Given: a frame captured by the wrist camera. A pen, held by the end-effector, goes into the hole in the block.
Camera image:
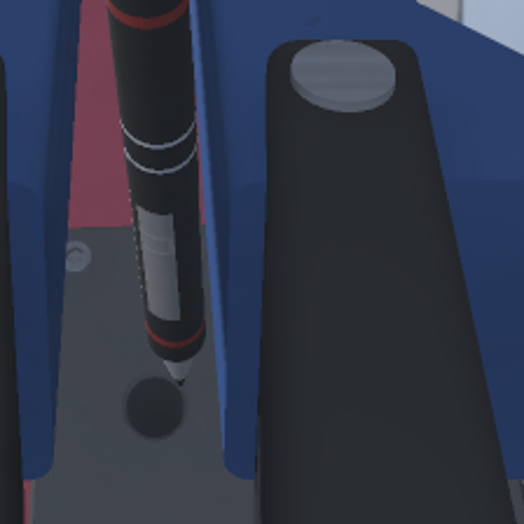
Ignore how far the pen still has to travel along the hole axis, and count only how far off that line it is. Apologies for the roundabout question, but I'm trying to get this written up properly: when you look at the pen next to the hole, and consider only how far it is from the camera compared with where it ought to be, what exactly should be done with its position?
Move it closer to the camera

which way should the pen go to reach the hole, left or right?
left

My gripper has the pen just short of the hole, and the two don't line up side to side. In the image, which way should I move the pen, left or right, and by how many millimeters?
Left, 3.9 mm
